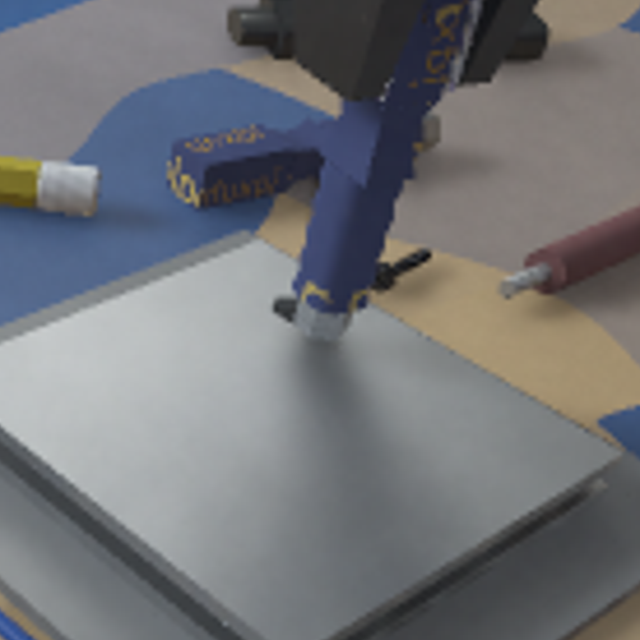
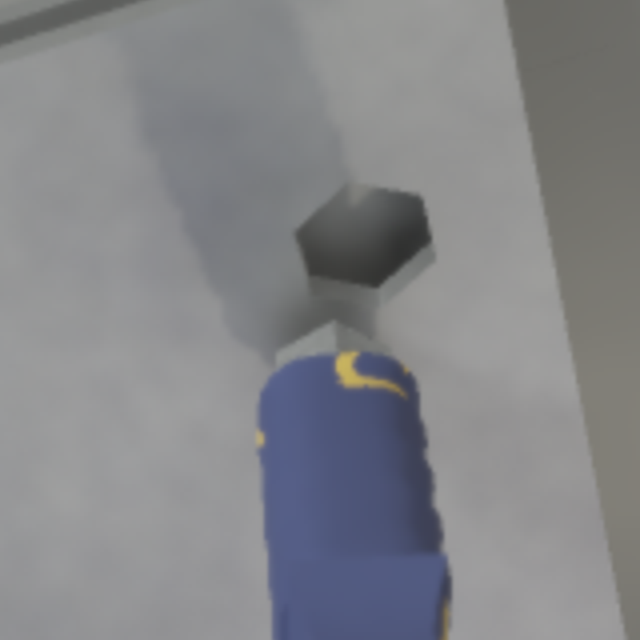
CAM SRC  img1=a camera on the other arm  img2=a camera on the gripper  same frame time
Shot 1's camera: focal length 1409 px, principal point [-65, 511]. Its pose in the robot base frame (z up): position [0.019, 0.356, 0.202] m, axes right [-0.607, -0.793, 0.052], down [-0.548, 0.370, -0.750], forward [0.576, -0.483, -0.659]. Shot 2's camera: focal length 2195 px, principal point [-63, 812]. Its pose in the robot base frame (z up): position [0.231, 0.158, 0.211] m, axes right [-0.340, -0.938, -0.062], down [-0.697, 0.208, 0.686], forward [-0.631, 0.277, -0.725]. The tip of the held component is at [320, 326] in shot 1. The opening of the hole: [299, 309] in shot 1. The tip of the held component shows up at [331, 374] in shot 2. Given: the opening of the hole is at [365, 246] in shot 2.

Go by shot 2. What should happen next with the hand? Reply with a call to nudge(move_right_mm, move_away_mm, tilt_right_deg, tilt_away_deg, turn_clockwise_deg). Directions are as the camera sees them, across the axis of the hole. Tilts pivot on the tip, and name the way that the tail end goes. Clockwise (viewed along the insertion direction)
nudge(3.7, -8.7, 0, 0, -14)
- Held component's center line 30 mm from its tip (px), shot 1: [363, 173]
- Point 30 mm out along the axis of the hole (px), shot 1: [338, 160]
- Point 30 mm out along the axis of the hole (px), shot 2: [402, 481]
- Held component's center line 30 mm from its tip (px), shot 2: [362, 622]
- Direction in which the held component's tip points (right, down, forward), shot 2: [0.06, -0.69, 0.72]
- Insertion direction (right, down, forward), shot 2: [0.06, -0.69, 0.73]
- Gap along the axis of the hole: 2.6 mm
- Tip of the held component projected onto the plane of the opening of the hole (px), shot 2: [329, 356]
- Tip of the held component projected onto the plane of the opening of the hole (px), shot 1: [317, 339]
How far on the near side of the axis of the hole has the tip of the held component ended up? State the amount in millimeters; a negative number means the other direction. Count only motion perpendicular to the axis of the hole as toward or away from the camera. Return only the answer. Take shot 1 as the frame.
+8.4
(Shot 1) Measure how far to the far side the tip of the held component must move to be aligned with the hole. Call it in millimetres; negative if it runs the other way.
+8.4
